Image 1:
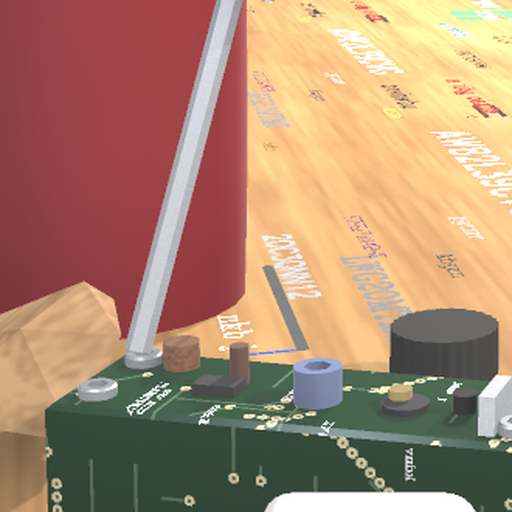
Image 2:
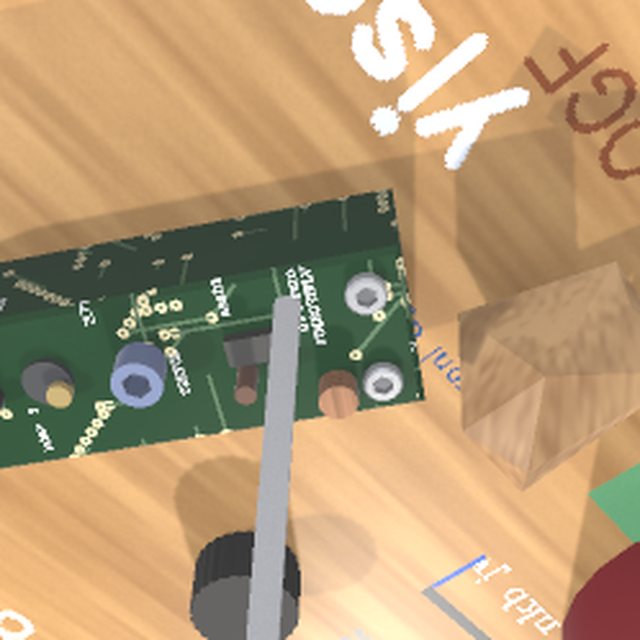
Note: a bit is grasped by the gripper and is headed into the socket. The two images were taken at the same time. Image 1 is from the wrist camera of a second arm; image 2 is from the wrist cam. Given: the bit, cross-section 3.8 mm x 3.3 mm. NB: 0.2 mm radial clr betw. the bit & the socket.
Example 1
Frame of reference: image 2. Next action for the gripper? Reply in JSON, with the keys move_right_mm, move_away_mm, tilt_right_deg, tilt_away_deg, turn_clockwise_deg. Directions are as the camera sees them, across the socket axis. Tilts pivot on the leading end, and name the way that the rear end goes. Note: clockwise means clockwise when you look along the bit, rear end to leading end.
{"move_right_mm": -17.9, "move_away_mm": 18.7, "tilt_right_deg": -1, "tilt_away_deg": -22, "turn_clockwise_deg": -12}
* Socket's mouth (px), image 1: (317, 365)
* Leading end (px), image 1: (137, 352)
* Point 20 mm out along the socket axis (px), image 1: (316, 238)
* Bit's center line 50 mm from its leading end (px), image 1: (222, 26)
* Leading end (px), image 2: (288, 303)
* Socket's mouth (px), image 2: (136, 385)
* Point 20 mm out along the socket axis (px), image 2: (114, 478)
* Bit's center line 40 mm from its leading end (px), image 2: (265, 602)
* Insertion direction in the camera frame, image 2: [0.01, -0.62, 0.79]
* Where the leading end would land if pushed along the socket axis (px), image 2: (288, 288)
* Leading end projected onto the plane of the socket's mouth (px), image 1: (137, 377)
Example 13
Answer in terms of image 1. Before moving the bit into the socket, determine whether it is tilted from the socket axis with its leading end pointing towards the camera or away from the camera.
Towards
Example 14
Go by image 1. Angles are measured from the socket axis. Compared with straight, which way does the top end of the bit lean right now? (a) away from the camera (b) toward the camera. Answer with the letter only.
a
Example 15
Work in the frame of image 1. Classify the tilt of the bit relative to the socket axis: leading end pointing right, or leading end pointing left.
Left
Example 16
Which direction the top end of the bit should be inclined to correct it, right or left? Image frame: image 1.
It should be inclined to the left.
